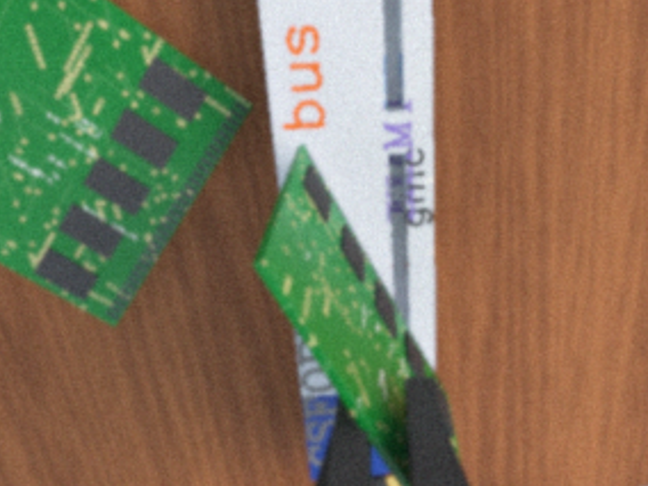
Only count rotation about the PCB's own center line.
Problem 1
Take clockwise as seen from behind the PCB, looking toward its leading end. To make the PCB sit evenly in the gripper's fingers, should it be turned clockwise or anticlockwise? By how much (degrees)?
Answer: Clockwise, 26 degrees

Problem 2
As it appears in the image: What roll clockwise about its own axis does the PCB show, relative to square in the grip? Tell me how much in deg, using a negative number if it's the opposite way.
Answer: -26

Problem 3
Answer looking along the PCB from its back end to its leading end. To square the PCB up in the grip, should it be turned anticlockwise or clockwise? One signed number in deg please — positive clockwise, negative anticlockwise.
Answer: +26
